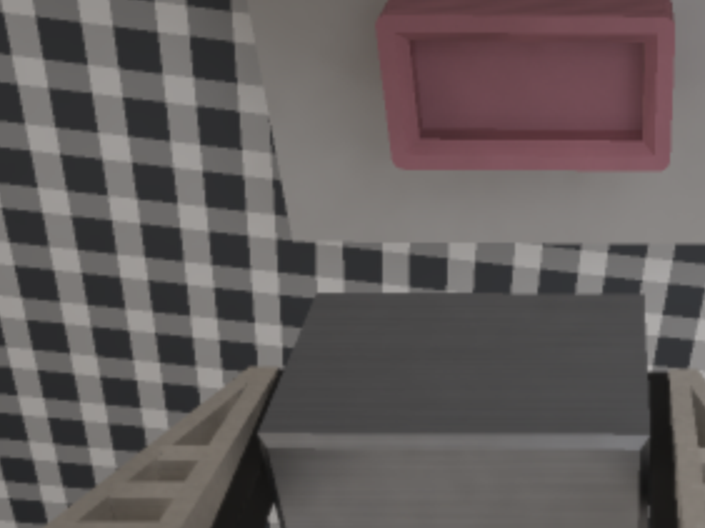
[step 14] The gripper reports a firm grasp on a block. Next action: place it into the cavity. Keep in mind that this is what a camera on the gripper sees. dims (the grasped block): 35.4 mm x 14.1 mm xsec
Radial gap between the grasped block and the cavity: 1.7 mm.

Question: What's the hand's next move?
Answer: It's lined up and straight, so guide it straight in.
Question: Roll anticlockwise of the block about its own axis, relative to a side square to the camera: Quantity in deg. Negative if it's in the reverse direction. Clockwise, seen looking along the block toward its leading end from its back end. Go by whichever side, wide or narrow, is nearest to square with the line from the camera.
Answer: 11.4
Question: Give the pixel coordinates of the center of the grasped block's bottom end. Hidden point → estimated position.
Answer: [485, 341]
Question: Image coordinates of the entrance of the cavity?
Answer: [528, 96]
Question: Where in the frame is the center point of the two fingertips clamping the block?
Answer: [475, 389]
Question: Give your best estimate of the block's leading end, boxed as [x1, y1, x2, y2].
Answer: [328, 295, 635, 385]
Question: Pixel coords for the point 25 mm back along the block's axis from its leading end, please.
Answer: [459, 493]
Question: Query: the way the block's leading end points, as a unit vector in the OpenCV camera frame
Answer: [0.00, -0.58, 0.82]
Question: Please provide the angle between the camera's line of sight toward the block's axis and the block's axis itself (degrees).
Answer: 35.4°
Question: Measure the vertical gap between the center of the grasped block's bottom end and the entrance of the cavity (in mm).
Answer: 72.4 mm
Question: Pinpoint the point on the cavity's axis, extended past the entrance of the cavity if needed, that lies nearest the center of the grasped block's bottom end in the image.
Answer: [485, 343]
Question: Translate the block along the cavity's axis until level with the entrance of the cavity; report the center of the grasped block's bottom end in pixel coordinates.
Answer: [528, 95]
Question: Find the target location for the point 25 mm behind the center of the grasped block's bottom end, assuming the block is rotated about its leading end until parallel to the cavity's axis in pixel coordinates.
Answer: [459, 493]
